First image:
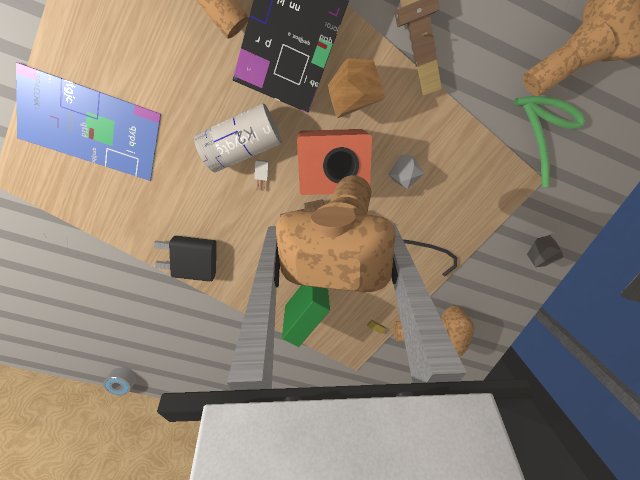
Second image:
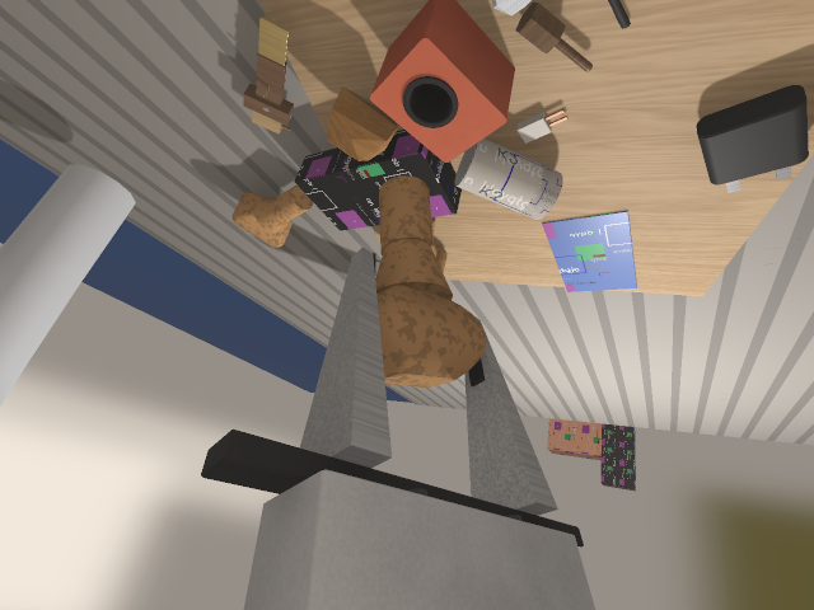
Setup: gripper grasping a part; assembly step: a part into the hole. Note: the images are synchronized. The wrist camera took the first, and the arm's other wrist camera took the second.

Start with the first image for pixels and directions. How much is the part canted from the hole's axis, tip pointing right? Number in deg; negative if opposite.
14.4

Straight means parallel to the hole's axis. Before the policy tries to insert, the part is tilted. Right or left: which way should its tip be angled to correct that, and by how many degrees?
Left, 14.4 degrees

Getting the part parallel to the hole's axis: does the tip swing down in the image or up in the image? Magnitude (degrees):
Down, 7.3°

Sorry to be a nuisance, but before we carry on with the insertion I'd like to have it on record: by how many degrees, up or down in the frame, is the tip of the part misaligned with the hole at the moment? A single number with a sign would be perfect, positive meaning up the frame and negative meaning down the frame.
+7.3°

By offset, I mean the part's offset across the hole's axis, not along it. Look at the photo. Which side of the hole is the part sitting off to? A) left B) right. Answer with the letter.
B

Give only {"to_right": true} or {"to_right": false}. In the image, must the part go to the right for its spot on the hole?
{"to_right": false}

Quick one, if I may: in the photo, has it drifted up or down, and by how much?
Down, 3 mm
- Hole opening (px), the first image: [341, 165]
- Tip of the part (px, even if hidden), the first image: [353, 191]
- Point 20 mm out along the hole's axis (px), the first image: [343, 171]
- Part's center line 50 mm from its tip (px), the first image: [340, 232]
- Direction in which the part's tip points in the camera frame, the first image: [0.22, -0.52, 0.83]
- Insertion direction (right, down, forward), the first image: [-0.03, -0.42, 0.91]
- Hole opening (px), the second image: [429, 104]
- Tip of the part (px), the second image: [403, 191]
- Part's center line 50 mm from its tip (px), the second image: [410, 299]
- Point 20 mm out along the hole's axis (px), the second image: [421, 132]
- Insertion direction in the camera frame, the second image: [0.22, -0.88, 0.42]
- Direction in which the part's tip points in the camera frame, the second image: [-0.06, -0.93, 0.37]
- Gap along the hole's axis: 60 mm
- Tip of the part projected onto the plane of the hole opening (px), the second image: [431, 97]
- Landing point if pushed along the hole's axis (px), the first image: [343, 169]

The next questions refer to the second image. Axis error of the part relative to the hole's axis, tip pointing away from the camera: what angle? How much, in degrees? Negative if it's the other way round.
-0.7
